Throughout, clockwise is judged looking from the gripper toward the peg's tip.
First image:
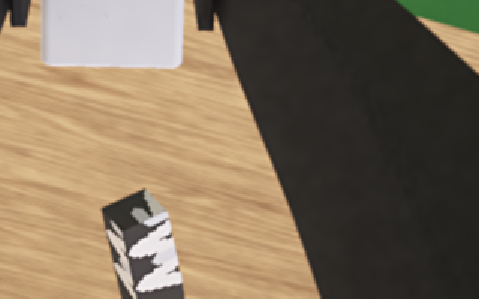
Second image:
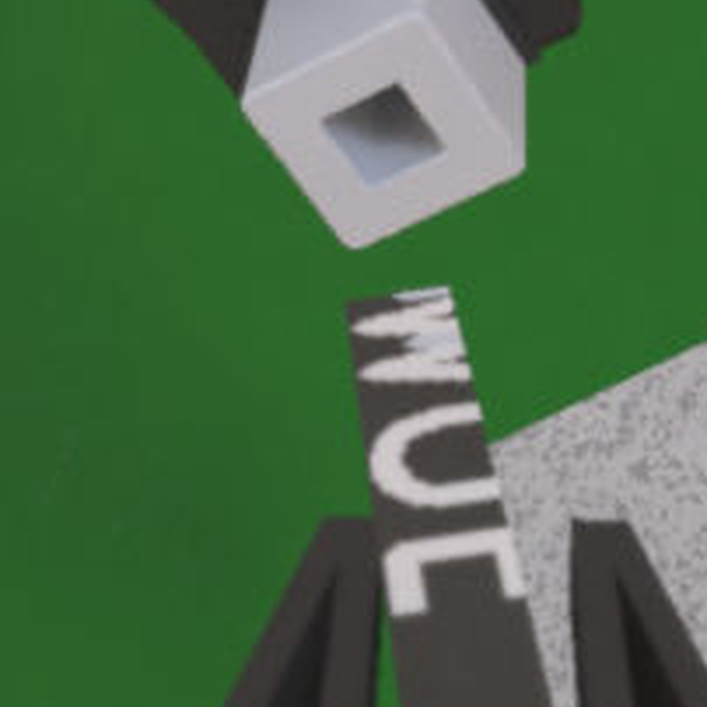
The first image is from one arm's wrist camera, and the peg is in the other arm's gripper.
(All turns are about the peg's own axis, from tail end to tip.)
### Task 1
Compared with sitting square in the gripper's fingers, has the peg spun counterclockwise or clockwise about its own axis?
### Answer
Counterclockwise
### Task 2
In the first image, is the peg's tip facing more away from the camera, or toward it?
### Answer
Toward
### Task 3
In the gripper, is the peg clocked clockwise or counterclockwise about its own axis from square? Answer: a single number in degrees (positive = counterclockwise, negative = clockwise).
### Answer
6
